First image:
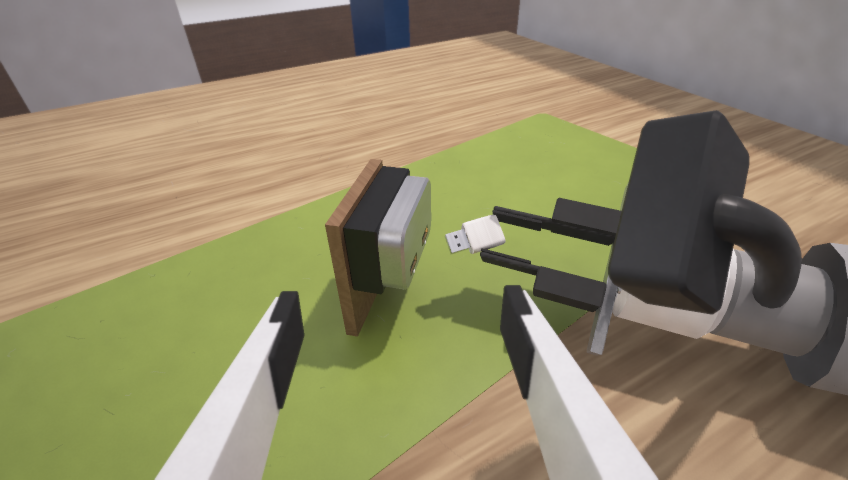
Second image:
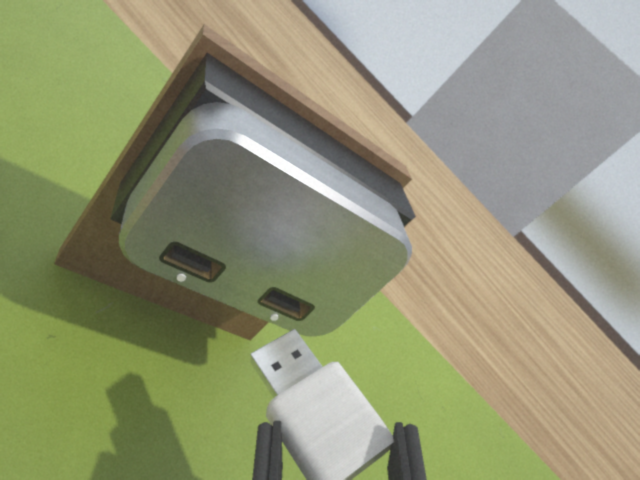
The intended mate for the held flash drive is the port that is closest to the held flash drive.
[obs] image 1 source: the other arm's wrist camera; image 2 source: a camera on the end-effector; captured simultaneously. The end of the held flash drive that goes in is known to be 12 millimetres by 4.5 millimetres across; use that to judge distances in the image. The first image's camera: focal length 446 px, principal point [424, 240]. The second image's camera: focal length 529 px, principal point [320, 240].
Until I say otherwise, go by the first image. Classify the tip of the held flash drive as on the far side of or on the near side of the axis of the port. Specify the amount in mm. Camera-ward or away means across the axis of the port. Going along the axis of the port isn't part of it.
near side, 4.4 mm
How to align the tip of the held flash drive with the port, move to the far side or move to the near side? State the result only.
far side
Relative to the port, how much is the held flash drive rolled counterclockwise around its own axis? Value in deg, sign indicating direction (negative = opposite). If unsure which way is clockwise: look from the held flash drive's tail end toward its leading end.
38
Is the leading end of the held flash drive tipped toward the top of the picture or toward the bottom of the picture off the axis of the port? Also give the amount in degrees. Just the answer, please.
down, 24°
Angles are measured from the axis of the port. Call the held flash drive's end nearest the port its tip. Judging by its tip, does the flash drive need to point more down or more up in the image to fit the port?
up
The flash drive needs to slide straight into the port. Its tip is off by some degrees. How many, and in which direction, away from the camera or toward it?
21 degrees, toward the camera.
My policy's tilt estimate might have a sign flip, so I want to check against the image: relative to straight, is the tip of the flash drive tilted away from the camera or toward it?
The tip is tilted toward the camera.
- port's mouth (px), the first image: [424, 235]
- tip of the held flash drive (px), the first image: [447, 244]
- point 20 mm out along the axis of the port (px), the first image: [457, 239]
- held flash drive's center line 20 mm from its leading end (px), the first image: [479, 235]
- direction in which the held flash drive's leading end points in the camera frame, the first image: [-0.95, 0.28, -0.15]
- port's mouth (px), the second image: [286, 304]
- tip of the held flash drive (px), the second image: [272, 345]
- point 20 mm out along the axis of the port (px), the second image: [294, 368]
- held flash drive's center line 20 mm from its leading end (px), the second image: [322, 417]
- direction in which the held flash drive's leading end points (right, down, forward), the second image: [-0.58, -0.68, 0.45]
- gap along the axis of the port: 15.5 mm
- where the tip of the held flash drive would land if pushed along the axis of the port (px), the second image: [268, 296]
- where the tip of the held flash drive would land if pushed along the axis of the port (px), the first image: [422, 241]
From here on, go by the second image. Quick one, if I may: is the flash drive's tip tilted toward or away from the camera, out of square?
Toward
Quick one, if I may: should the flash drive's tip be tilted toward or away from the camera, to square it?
Away
